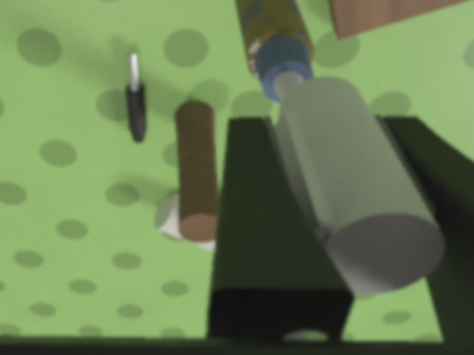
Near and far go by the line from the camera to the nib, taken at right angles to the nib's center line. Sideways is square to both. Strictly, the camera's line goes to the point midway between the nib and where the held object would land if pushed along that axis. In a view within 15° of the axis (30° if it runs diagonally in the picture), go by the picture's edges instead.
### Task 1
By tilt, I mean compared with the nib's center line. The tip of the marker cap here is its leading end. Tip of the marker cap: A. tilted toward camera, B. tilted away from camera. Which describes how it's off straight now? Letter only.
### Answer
B

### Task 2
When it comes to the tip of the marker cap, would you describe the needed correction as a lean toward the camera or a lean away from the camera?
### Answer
Toward

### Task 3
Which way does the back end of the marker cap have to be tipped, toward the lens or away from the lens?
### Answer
Away from the lens

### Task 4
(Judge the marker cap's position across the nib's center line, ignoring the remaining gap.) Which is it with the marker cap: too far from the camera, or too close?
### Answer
Too close to the camera, 2.3 mm.

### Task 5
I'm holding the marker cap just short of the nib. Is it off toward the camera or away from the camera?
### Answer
It's off toward the camera.

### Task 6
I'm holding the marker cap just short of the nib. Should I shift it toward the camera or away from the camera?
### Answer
I should shift it away from the camera.

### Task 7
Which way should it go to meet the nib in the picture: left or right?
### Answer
Left

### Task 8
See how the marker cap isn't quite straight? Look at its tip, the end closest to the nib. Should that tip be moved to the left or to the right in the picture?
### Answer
Right

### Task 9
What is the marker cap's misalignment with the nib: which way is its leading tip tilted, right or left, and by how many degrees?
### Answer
Left, 2 degrees

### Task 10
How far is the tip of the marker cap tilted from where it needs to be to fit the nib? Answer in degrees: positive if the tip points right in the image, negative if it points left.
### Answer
-2°
